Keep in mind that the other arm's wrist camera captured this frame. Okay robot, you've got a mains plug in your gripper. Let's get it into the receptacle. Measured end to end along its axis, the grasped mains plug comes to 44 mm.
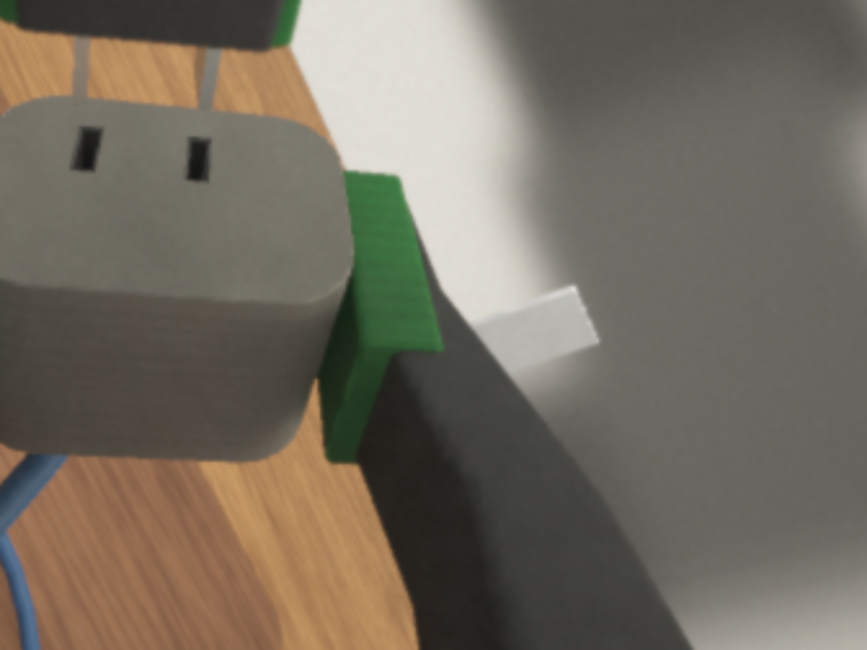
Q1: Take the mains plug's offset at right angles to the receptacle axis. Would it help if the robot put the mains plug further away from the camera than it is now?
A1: Yes

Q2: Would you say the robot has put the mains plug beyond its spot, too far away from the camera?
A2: No

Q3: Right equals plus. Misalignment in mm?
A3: -0.6 mm

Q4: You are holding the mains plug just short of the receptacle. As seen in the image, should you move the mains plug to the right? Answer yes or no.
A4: Yes

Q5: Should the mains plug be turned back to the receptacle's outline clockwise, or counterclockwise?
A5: clockwise

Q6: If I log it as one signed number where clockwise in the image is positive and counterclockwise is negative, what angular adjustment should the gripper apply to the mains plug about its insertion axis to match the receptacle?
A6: 8°
